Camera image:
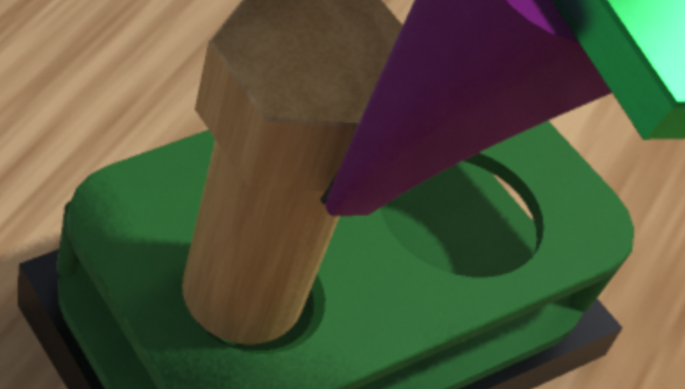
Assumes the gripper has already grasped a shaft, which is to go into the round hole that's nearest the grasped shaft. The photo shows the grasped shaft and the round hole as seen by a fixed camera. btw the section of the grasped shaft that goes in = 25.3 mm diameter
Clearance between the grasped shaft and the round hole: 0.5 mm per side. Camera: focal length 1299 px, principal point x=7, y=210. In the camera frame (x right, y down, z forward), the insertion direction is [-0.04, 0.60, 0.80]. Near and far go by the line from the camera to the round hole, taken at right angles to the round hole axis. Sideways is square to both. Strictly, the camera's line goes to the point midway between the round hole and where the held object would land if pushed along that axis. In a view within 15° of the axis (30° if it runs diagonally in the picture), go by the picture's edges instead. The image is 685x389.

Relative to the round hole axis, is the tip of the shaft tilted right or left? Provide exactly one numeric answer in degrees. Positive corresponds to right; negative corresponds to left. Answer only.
+1
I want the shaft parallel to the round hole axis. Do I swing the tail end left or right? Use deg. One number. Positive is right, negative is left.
+1
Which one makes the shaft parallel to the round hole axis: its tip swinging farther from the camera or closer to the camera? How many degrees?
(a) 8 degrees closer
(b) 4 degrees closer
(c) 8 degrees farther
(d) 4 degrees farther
b
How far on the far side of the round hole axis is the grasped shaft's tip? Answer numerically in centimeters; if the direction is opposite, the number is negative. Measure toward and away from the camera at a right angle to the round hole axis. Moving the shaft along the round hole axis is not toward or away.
-0.2
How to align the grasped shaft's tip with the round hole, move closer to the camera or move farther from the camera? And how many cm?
farther, 0.2 cm
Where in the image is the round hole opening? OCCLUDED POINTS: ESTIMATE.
x=254, y=292
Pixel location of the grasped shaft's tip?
x=243, y=290
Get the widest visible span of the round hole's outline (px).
126 px
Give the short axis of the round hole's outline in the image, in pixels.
100 px
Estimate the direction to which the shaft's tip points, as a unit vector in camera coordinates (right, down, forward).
[0.00, 0.55, 0.84]
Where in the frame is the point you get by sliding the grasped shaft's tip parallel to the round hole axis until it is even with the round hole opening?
x=240, y=296
